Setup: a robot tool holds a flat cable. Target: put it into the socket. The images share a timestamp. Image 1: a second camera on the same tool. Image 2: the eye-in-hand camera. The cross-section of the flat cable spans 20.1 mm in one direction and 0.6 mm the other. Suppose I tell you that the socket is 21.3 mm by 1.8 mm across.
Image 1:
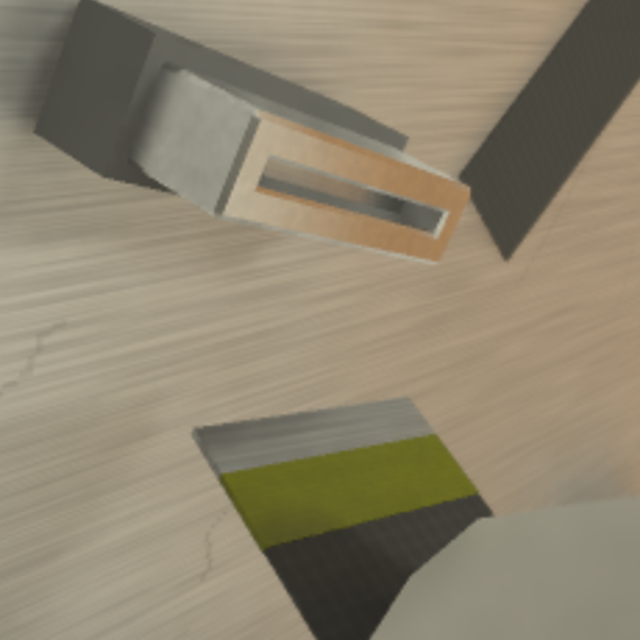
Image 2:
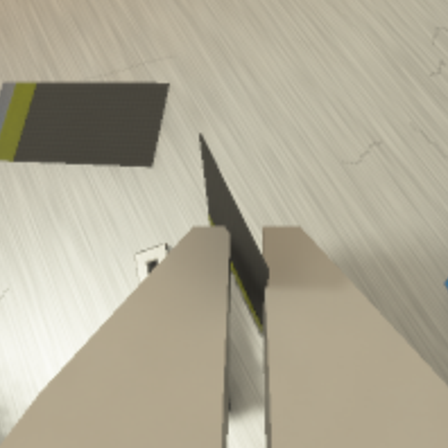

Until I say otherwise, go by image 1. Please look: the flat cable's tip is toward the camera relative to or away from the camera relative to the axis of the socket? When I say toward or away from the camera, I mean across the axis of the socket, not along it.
away

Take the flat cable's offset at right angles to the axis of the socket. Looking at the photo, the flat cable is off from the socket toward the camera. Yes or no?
No

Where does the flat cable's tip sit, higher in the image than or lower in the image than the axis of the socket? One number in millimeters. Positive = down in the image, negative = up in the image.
14.7

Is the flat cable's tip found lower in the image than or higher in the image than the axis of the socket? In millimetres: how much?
lower, 14.7 mm

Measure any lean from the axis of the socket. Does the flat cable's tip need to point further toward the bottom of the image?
Yes

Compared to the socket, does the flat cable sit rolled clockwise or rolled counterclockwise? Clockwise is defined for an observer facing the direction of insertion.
counterclockwise

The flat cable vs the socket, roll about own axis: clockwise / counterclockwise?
counterclockwise

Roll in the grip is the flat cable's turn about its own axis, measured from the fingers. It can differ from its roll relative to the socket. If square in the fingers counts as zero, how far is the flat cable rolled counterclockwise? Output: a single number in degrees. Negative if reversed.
27
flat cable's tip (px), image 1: (309, 413)
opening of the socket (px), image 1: (364, 202)
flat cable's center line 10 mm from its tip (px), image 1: (381, 519)
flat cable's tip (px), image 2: (236, 280)
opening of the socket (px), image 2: (161, 319)
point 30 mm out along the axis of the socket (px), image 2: (84, 280)
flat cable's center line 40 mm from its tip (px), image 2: (233, 212)
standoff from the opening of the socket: 2.1 mm
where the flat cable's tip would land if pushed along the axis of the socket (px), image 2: (239, 283)
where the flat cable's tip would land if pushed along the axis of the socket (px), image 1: (289, 399)
